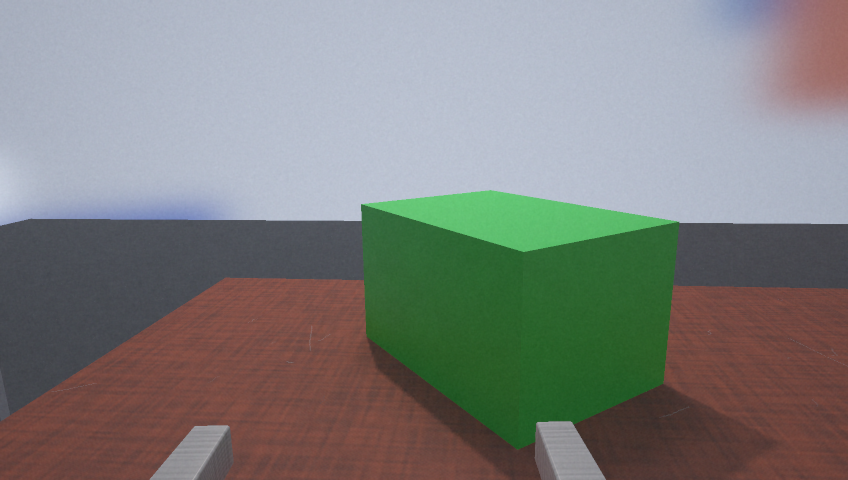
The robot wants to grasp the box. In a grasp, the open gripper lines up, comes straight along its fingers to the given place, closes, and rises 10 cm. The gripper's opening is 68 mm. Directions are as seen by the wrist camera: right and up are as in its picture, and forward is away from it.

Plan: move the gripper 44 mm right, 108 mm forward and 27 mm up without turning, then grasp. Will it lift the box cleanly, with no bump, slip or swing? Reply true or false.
false
